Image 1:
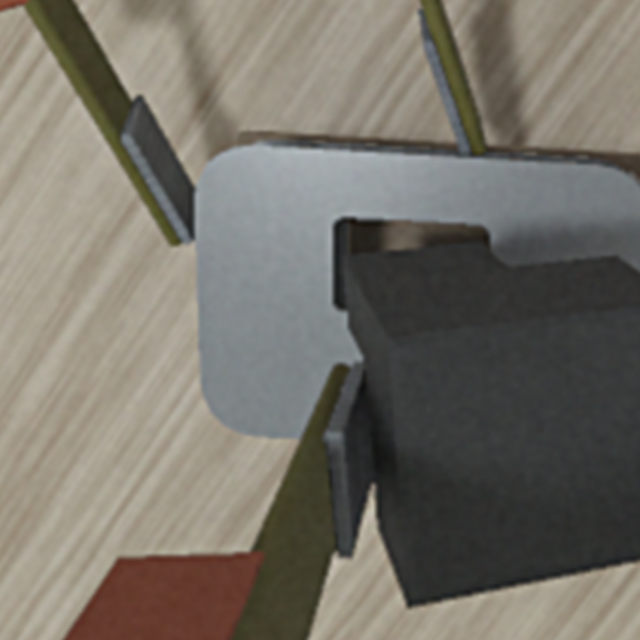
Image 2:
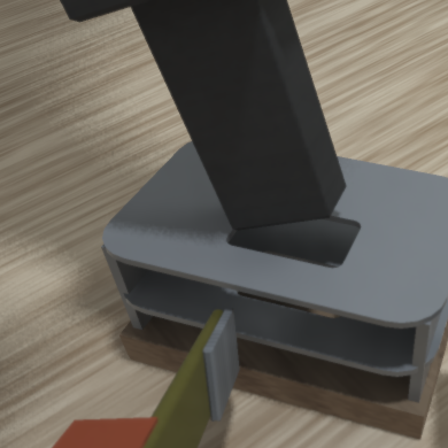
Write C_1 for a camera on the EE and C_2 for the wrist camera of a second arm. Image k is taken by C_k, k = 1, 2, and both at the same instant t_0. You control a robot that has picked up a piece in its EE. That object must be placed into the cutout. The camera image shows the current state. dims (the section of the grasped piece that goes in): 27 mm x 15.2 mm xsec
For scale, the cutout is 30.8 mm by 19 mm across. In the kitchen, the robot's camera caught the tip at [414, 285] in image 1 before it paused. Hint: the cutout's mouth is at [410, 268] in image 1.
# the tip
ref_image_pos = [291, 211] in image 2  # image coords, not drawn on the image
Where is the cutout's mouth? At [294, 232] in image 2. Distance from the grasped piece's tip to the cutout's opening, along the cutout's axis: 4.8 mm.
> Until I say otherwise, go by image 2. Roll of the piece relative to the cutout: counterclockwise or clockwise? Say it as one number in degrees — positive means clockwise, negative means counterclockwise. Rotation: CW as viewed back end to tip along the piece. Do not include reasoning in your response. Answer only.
-5
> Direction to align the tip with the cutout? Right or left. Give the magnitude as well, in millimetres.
0 mm
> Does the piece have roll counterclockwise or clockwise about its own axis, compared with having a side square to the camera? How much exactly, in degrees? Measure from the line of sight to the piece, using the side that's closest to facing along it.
29 degrees clockwise
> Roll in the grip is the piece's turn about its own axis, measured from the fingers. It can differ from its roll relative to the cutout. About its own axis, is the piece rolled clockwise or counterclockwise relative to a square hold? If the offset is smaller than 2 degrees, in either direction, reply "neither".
neither
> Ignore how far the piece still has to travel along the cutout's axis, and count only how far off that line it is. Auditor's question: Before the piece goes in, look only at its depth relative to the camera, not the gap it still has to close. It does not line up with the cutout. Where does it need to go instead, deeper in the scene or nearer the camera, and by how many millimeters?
Nearer the camera, 3 mm
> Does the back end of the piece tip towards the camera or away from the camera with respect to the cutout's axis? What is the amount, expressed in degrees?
13 degrees away
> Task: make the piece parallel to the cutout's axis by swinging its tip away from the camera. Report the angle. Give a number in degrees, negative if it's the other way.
+13
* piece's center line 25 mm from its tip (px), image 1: [446, 327]
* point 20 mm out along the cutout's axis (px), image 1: [397, 288]
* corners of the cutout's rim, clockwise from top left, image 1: [331, 215], [491, 224], [487, 320], [331, 312]
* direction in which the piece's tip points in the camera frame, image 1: [-0.33, -0.35, 0.88]
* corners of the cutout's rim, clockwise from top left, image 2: [254, 199], [363, 222], [339, 270], [222, 243]
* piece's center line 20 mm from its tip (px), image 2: [262, 135]
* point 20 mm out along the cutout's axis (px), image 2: [288, 164]
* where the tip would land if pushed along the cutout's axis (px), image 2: [292, 226]
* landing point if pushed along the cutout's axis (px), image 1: [417, 280]
